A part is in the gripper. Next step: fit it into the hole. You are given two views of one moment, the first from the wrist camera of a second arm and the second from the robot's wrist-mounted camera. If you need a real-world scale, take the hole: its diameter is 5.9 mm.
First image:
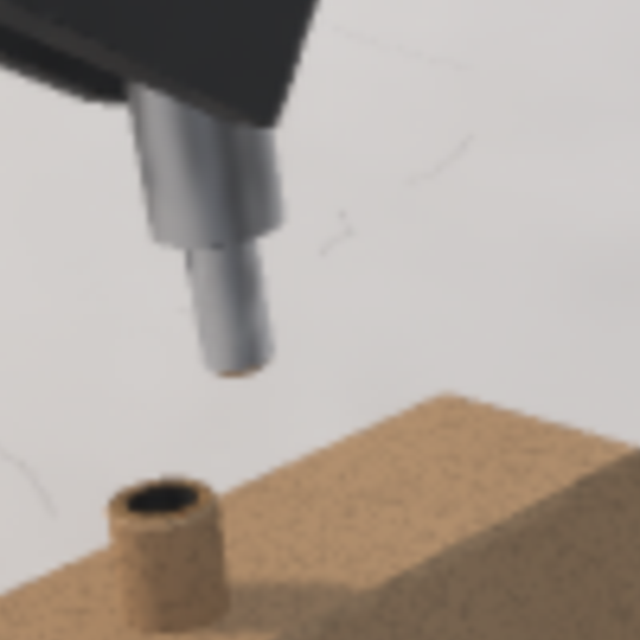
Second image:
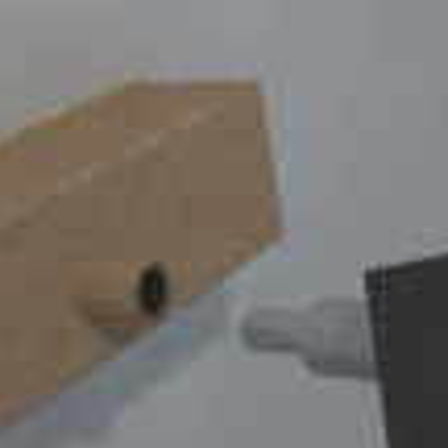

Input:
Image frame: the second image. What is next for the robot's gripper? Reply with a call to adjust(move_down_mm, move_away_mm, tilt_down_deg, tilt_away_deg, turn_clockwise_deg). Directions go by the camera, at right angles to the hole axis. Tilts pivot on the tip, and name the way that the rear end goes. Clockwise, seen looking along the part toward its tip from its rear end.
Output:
adjust(-3.4, -6.6, -1, 3, 0)
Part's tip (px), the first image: [240, 367]
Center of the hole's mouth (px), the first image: [161, 499]
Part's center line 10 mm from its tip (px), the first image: [220, 239]
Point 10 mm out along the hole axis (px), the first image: [145, 379]
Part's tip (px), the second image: [249, 328]
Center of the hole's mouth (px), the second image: [152, 292]
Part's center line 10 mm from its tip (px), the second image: [316, 335]
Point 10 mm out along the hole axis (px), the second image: [218, 297]
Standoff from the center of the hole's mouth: 10.8 mm
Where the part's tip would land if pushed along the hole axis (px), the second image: [179, 321]
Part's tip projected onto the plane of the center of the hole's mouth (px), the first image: [254, 499]

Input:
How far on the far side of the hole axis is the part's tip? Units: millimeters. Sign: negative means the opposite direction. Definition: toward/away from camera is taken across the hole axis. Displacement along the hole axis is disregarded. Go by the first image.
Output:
-2.0

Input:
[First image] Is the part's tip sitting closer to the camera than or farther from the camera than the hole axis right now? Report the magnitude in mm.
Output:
2.0 mm closer
